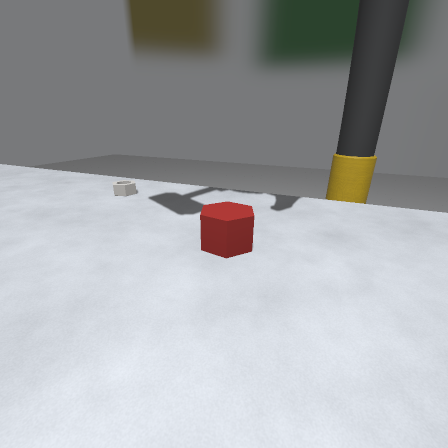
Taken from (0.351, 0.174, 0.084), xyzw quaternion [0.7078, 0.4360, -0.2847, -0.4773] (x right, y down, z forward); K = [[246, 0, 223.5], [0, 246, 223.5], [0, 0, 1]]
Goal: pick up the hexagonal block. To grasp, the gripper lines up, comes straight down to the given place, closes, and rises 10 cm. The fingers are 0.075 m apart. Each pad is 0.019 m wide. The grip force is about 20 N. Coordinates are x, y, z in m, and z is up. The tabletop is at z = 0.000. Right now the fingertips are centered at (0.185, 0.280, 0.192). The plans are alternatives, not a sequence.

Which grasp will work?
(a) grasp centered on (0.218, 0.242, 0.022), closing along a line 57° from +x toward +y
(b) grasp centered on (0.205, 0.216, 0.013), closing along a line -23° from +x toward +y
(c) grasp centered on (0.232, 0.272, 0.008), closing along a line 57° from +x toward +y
(a)
